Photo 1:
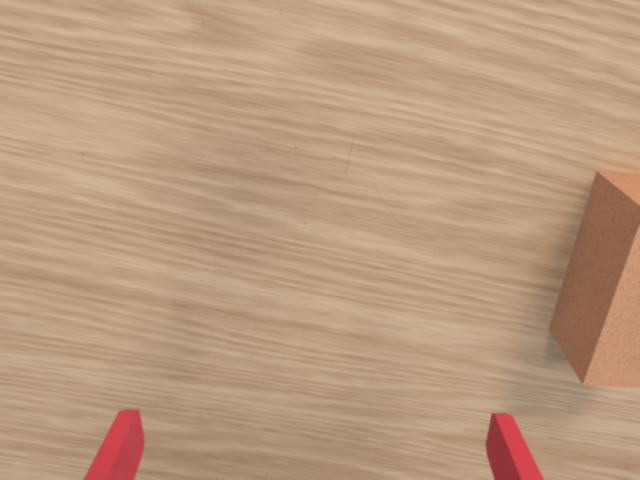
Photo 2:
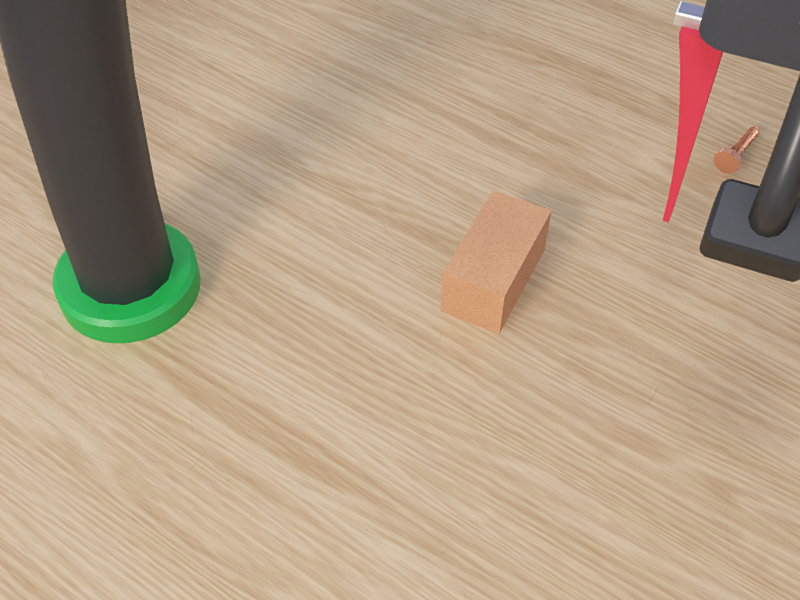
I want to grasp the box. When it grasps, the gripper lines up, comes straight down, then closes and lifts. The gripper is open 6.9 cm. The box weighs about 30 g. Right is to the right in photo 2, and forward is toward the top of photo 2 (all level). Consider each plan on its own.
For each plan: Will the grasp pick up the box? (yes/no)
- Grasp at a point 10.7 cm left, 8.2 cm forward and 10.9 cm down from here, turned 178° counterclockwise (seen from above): yes
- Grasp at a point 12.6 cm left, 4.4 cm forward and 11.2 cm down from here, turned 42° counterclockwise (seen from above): no
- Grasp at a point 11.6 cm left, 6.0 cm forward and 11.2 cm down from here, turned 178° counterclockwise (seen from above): yes
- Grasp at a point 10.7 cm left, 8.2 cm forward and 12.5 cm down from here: yes
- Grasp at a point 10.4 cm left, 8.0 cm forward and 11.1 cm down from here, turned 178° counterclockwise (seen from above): yes
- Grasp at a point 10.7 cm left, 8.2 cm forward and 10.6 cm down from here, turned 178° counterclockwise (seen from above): yes
